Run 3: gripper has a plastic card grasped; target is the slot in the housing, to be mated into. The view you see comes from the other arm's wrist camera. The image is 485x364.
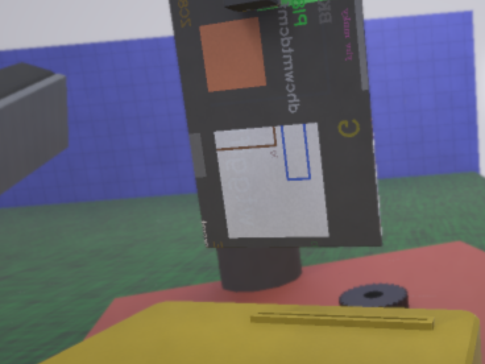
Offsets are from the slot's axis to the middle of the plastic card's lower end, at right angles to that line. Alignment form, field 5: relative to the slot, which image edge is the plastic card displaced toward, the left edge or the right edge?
Left edge
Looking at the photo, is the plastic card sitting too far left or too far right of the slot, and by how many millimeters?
Too far left, 11.6 mm
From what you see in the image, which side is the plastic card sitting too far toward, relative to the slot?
The left
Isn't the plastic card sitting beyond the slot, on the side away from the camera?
No
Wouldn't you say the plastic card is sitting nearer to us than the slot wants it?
Yes
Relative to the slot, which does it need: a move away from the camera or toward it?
away
